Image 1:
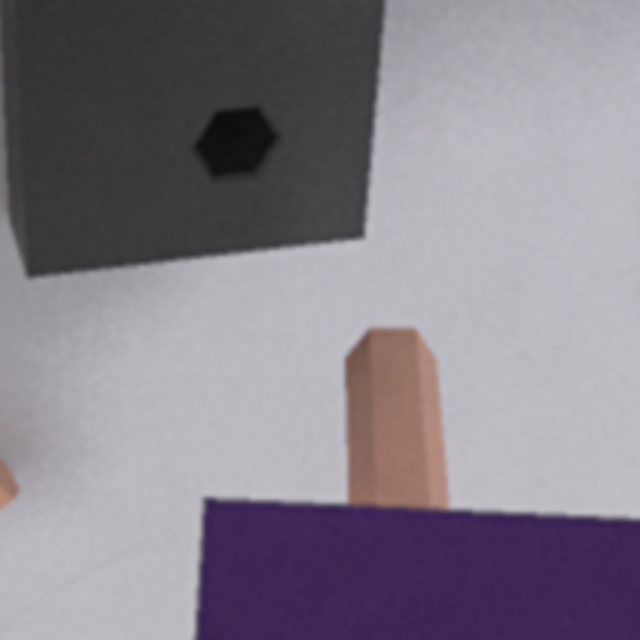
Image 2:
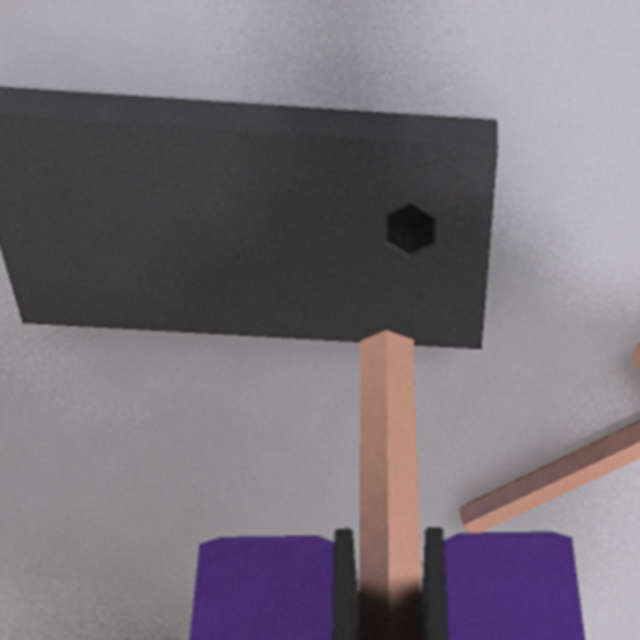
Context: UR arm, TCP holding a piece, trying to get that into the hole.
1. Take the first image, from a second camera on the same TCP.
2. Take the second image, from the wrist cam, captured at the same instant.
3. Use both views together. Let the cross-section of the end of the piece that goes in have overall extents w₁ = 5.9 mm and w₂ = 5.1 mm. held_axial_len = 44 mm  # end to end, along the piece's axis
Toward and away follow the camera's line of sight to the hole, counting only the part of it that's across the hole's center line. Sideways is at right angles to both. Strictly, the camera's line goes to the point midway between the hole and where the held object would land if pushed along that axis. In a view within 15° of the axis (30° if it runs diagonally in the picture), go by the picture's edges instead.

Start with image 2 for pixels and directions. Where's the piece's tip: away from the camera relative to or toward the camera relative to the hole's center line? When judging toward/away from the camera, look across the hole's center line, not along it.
toward
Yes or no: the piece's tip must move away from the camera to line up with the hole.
yes
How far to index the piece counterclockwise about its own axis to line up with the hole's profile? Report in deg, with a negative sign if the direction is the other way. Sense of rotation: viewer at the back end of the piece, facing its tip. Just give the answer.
-2
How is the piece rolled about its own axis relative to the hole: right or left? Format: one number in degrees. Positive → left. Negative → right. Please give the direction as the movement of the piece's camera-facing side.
2
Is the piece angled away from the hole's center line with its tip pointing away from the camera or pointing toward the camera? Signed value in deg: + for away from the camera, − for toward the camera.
-16
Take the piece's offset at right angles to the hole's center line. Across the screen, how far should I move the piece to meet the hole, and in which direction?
1 mm to the right
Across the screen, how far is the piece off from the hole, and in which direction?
1 mm to the left
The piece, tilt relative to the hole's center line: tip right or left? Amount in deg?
left, 6°
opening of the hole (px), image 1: (237, 144)
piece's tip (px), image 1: (390, 355)
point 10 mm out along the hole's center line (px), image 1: (273, 210)
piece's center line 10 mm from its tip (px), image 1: (396, 463)
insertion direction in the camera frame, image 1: [-0.29, -0.55, 0.78]
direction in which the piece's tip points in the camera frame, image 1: [0.00, -0.63, 0.78]
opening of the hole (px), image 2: (409, 231)
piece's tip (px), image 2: (387, 347)
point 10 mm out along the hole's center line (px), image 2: (405, 270)
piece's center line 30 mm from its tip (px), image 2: (391, 628)
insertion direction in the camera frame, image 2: [0.00, -0.66, 0.75]
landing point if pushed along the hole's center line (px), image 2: (405, 215)
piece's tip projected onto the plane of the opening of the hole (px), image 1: (263, 135)
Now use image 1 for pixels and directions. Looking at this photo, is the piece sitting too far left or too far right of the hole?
It's sitting too far right.
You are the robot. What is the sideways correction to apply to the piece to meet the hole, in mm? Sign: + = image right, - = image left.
-2 mm
